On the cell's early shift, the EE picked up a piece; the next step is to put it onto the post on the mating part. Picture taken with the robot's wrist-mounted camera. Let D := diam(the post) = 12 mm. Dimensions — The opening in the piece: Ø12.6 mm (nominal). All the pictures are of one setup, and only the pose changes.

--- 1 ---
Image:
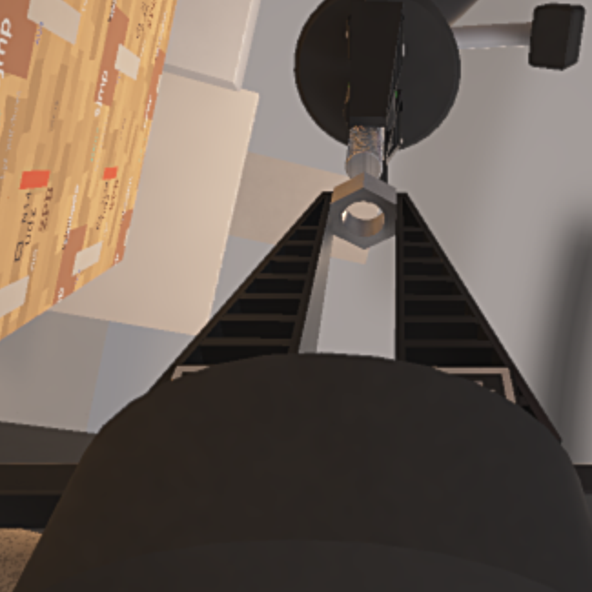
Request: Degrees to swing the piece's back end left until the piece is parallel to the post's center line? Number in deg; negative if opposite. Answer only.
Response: 0

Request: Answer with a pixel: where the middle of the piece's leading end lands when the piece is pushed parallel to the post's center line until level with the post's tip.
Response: [366, 195]

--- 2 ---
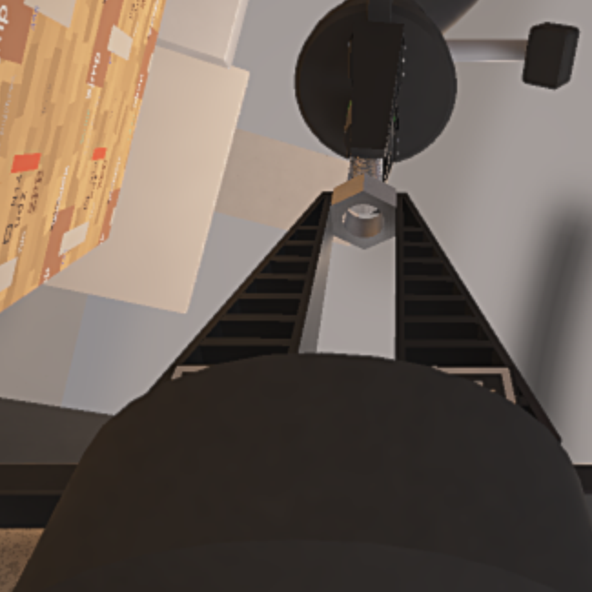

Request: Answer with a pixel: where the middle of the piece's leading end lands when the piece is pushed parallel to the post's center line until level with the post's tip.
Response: [366, 190]

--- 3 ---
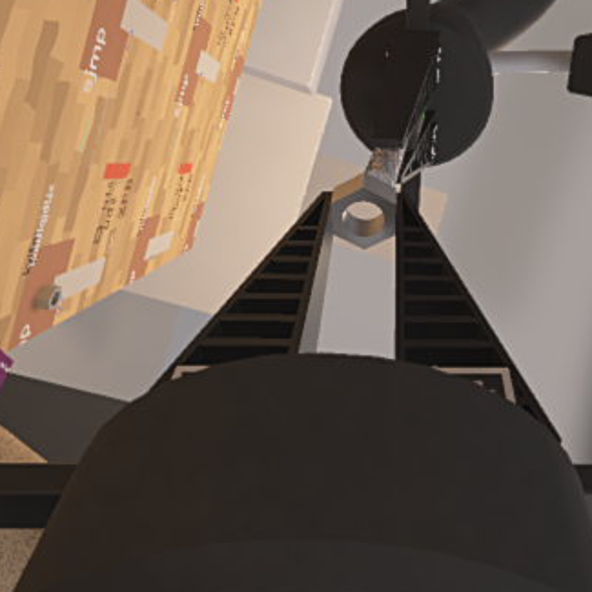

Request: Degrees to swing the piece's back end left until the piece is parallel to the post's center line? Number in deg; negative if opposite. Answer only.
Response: 7

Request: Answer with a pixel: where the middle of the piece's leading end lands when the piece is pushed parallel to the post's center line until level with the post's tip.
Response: [376, 171]

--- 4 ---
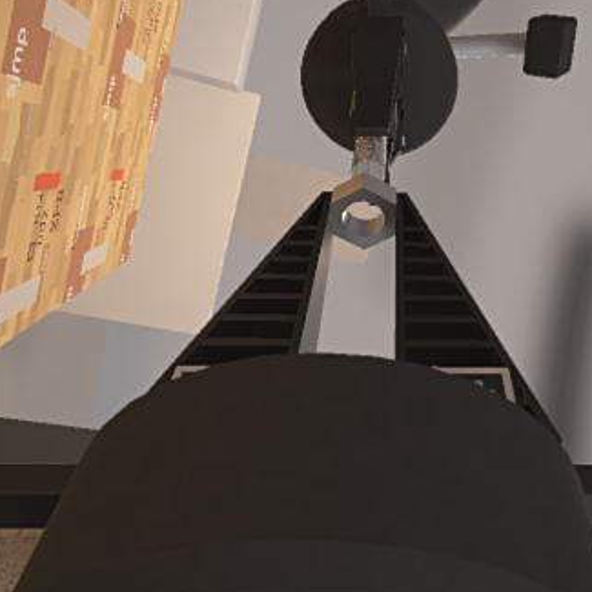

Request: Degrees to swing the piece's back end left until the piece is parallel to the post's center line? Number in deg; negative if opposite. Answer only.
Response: 0

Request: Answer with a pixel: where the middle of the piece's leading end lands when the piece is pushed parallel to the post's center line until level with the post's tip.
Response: [367, 175]

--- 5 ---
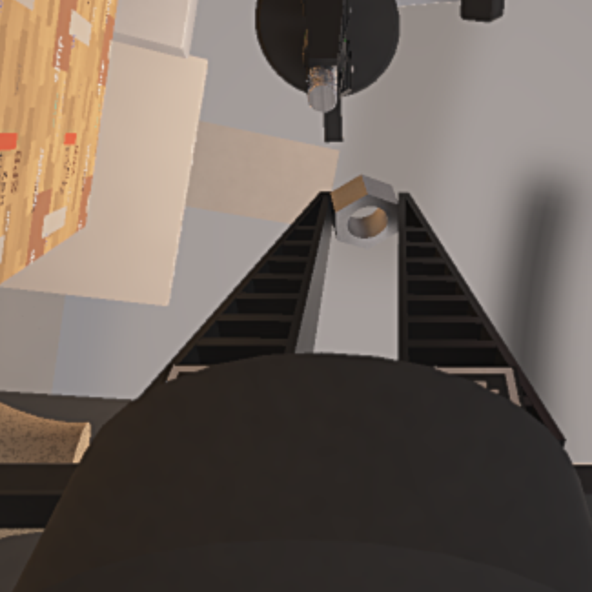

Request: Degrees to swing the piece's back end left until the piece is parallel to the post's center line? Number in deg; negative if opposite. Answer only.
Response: 9

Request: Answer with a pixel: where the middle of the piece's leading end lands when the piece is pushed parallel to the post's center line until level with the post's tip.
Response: [355, 110]

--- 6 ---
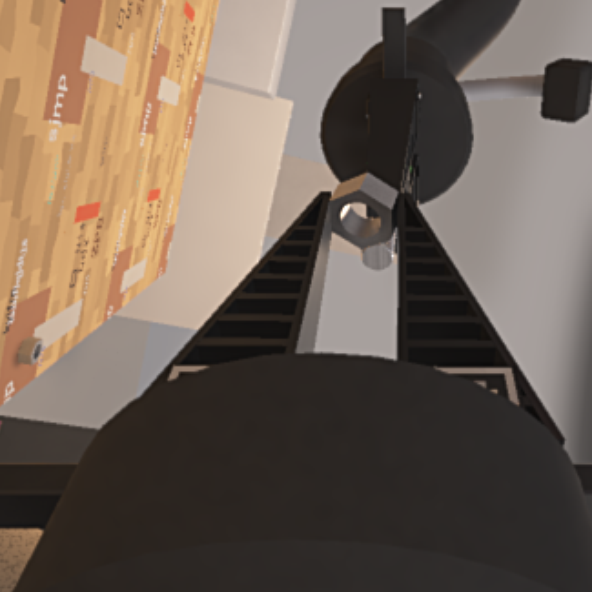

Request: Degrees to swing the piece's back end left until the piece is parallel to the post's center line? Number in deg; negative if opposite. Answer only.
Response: -9

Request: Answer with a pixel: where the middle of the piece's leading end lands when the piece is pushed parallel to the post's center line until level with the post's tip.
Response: [371, 186]

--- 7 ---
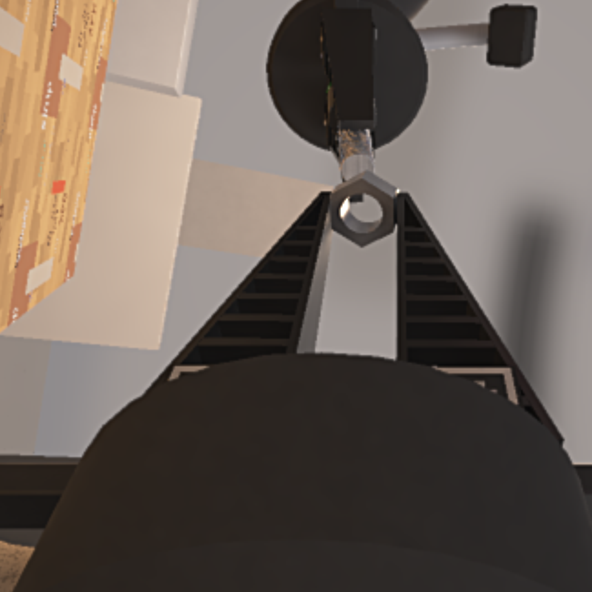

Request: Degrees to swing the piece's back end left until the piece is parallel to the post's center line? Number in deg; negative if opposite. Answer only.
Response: -12

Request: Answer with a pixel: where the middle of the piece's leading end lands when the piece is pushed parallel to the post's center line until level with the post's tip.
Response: [364, 181]

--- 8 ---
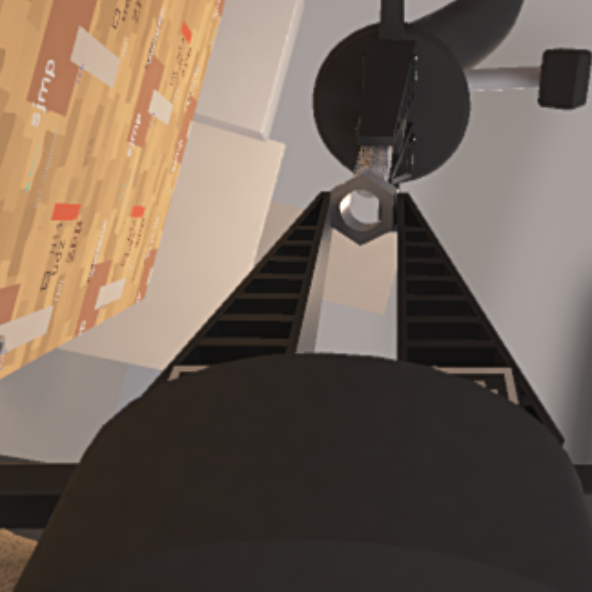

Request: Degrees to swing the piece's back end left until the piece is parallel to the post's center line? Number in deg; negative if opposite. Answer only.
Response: -9

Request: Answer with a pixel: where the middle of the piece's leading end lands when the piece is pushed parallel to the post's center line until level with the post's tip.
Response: [371, 189]
